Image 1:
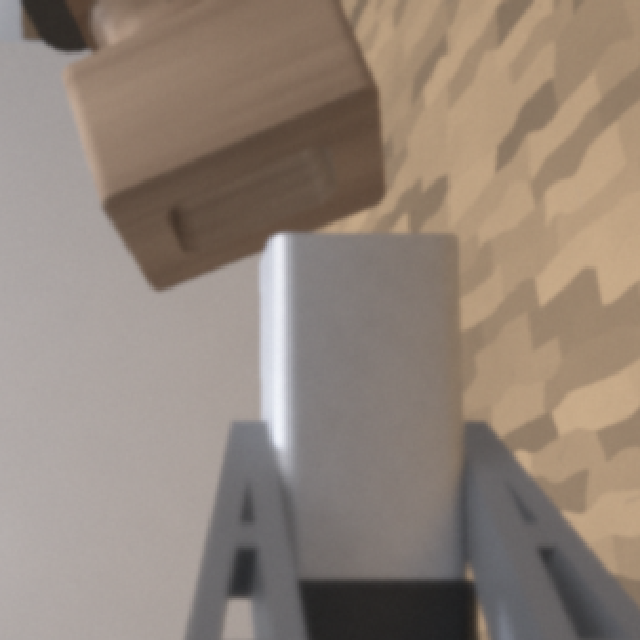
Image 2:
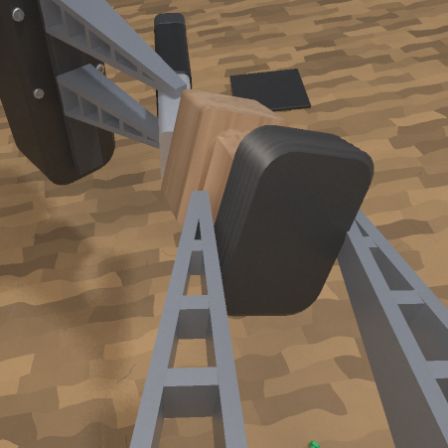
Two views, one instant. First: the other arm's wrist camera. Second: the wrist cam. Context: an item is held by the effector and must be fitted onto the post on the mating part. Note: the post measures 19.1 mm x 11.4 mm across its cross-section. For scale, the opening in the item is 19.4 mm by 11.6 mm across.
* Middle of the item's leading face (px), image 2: (208, 148)
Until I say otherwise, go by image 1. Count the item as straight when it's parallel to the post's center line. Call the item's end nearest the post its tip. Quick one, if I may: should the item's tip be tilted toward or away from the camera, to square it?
Away
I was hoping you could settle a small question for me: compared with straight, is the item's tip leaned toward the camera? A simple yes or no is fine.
Yes
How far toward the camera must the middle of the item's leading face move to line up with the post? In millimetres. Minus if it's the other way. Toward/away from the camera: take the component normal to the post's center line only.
6.5
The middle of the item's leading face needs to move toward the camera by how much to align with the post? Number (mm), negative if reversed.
6.5
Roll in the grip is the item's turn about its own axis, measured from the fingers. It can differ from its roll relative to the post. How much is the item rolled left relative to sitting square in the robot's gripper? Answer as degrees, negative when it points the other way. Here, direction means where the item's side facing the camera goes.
12
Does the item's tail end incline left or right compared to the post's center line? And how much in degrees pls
Left, 17°
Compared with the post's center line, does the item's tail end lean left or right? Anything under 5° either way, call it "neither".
Left
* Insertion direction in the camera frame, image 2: [-0.04, -0.74, 0.67]
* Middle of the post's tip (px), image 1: (355, 252)
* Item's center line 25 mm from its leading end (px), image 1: (192, 36)
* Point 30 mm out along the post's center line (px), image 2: (182, 225)
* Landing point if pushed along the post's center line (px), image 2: (205, 130)
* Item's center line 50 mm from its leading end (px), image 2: (290, 238)
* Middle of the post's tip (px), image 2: (177, 156)
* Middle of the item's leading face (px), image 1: (252, 202)
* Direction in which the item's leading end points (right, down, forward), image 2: [-0.26, -0.52, 0.81]
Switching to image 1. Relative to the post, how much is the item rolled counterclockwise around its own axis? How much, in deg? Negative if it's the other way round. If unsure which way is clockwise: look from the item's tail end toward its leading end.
-16
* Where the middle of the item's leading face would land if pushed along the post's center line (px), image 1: (253, 277)
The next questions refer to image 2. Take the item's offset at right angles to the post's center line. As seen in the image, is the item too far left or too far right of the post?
Too far right
